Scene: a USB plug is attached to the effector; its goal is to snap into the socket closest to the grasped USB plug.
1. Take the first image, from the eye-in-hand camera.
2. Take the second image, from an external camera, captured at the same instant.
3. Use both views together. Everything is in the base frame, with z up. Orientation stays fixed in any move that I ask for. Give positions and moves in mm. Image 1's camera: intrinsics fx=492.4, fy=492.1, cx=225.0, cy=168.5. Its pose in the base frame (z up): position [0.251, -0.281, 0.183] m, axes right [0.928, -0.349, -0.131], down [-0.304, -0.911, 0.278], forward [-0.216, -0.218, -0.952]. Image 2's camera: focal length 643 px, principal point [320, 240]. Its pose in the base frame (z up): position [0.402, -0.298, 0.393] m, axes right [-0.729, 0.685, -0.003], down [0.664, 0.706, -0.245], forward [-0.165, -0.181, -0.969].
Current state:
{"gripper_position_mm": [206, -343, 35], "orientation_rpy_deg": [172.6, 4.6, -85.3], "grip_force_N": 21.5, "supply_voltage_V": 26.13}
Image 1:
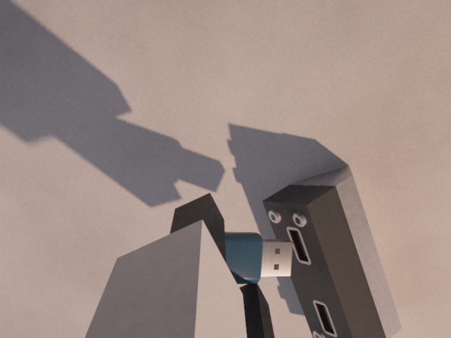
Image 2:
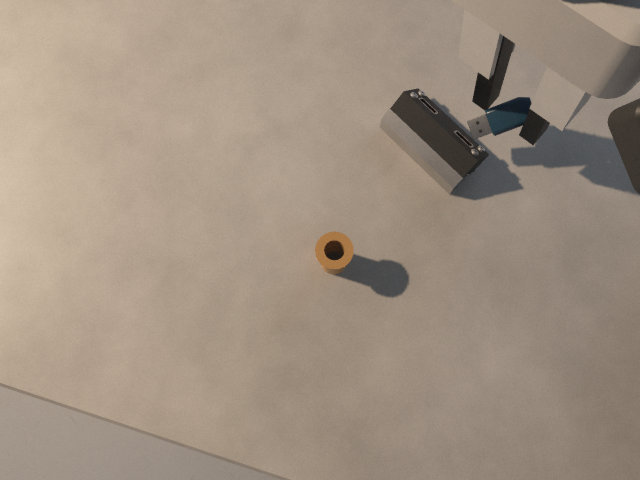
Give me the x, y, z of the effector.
[206, -343, 35]
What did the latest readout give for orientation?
[172.6, 4.6, -85.3]
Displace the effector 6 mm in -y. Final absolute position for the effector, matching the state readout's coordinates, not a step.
[206, -349, 35]
